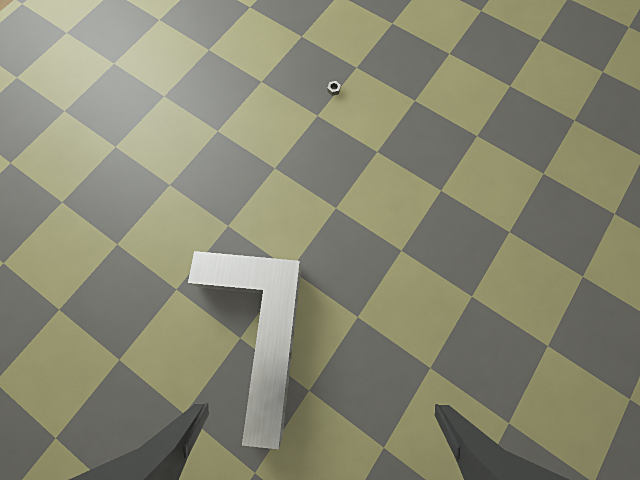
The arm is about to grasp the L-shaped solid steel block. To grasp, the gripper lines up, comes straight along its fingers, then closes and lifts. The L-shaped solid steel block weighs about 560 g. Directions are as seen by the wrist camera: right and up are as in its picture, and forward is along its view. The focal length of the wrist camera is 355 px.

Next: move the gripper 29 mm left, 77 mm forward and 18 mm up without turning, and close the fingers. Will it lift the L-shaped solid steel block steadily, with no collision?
Yes.

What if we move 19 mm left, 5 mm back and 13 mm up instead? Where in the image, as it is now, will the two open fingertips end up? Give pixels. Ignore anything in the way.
[156, 383] and [391, 384]

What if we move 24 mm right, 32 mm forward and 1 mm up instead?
[275, 376] and [461, 376]

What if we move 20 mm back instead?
[191, 434] and [452, 436]

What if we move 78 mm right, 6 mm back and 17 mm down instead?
[399, 457] and [636, 458]

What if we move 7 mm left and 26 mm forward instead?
[210, 383] and [402, 383]

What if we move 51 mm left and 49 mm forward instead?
[144, 366] and [313, 367]
